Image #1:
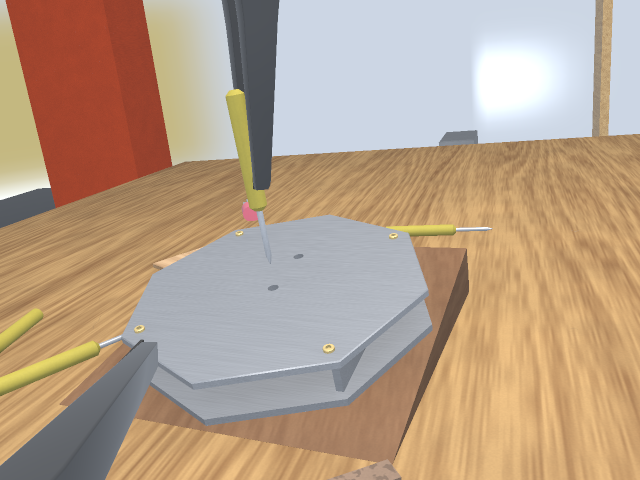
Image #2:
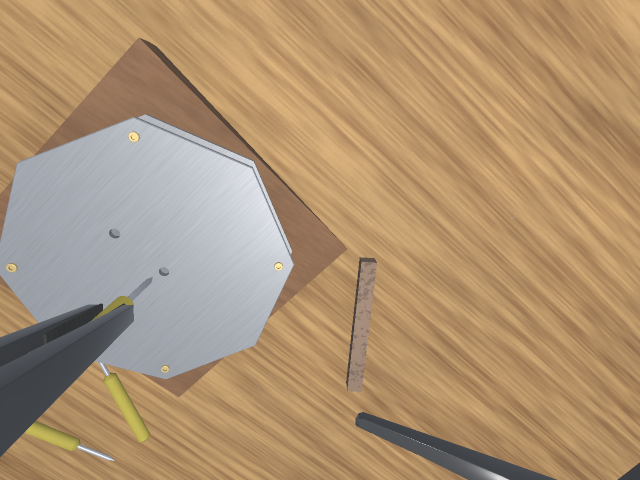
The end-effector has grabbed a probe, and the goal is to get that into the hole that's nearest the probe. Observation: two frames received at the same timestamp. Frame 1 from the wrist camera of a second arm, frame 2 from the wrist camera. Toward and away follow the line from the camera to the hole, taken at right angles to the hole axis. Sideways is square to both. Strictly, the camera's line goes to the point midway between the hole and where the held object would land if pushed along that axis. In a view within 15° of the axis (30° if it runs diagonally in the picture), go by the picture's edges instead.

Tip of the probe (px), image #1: [270, 263]
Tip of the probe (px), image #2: [152, 277]
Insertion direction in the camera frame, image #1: [0.17, 0.88, 0.43]
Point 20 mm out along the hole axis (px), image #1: [263, 246]
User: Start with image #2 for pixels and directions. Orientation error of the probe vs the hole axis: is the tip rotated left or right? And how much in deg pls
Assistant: Right, 8 degrees
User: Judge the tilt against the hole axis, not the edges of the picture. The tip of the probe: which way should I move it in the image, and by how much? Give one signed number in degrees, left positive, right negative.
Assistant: 8°
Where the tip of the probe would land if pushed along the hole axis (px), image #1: [275, 283]
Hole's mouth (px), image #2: [164, 271]
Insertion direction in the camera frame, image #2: [-0.13, -0.37, 0.92]
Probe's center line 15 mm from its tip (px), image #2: [136, 292]
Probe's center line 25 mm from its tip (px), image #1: [258, 207]
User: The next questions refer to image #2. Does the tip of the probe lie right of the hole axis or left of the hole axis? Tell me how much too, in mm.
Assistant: Left, 3 mm
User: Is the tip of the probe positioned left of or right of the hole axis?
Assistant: Left
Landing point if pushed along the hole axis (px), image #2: [158, 268]
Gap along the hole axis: 10 mm
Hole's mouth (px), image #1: [273, 287]
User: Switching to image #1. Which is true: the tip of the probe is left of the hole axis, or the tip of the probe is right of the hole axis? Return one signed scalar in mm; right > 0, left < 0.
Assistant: +1
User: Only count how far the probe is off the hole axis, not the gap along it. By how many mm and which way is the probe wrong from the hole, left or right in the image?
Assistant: 1 mm right
